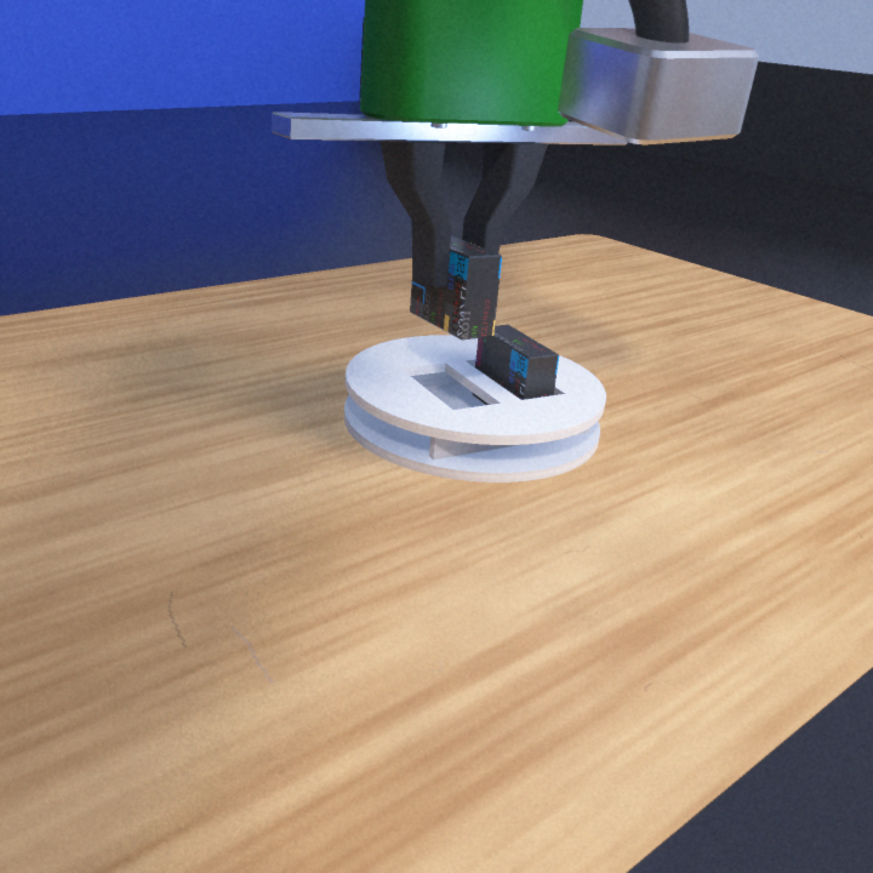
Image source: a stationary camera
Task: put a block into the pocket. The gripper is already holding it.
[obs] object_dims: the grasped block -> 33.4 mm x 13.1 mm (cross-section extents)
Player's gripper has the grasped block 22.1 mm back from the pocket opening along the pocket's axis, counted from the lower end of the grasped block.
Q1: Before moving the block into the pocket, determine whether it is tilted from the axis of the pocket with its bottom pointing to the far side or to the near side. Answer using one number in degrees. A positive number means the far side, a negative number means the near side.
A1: -2

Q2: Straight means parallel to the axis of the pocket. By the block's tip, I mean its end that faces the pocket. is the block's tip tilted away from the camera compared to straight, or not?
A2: no

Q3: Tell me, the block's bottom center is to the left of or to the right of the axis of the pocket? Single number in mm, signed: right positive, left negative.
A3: -2

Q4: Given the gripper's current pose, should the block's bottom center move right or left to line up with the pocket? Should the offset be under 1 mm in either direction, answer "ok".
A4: Right

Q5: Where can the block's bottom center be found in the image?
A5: [450, 324]

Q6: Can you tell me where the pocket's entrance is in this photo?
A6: [449, 385]

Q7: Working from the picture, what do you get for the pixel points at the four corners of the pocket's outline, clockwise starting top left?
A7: [400, 368], [445, 363], [501, 403], [453, 410]

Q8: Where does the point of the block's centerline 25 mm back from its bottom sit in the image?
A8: [456, 252]

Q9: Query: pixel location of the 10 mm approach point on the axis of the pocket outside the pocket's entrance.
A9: [451, 358]

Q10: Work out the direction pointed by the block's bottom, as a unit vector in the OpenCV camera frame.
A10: [-0.08, 0.92, 0.39]

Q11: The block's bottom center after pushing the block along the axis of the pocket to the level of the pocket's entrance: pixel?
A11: [444, 383]

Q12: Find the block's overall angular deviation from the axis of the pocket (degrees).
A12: 2°

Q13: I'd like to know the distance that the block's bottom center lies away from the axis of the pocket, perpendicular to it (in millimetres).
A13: 2 mm
